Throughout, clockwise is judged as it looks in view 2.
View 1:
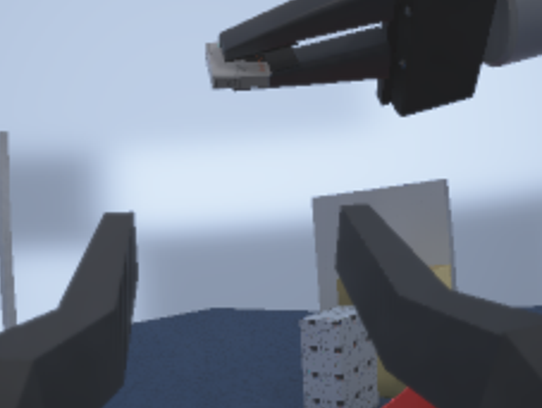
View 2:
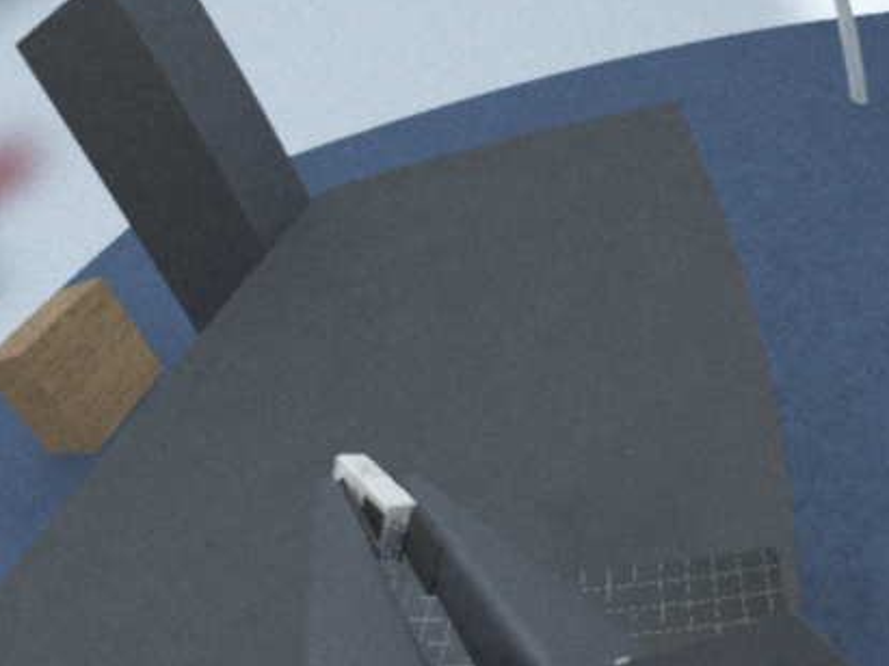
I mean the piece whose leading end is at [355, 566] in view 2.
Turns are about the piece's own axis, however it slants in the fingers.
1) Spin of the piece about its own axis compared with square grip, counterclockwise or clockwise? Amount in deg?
Counterclockwise, 14°
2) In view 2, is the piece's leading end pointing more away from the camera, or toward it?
Away
